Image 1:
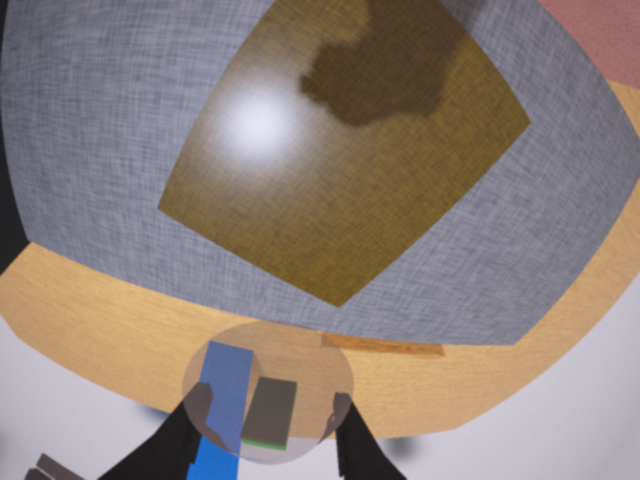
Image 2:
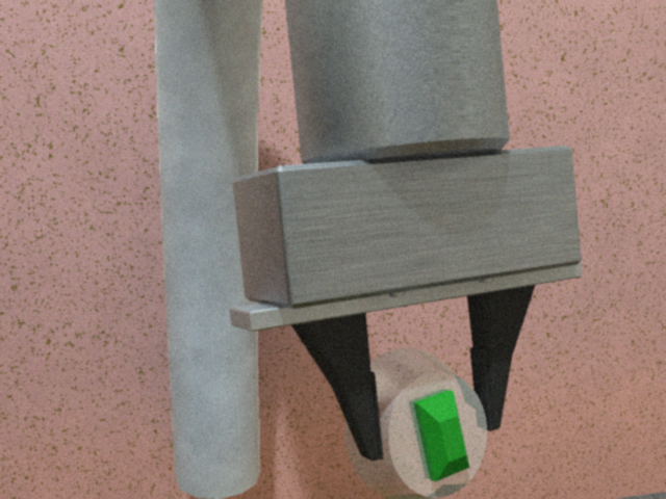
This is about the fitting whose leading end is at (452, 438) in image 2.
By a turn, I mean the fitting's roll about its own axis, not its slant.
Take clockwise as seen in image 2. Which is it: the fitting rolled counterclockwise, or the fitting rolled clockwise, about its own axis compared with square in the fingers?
Counterclockwise
